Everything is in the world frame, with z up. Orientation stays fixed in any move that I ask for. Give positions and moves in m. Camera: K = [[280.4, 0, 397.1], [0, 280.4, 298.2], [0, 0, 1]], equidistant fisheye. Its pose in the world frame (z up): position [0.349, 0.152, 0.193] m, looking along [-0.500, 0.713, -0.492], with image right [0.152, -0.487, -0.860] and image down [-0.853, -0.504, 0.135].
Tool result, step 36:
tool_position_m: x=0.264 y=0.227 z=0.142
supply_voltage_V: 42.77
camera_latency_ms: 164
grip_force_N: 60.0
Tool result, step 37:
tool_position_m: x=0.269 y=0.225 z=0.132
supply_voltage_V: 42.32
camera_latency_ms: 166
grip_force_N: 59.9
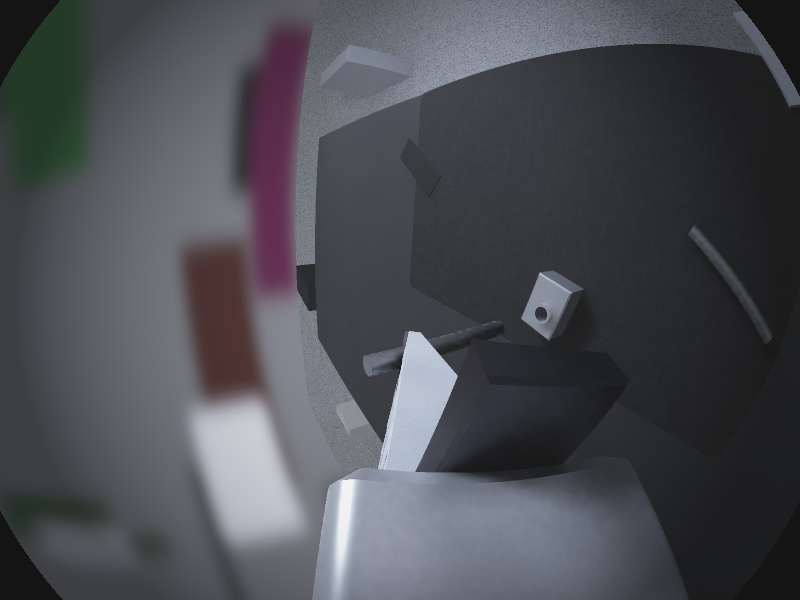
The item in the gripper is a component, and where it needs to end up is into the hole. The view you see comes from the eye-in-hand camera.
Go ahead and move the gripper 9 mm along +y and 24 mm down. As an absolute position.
x=0.269 y=0.234 z=0.108

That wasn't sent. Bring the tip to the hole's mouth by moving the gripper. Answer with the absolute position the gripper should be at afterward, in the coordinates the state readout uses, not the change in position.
x=0.269 y=0.224 z=0.086

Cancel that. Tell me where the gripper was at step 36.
x=0.264 y=0.227 z=0.142

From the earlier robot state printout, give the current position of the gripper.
x=0.269 y=0.225 z=0.132
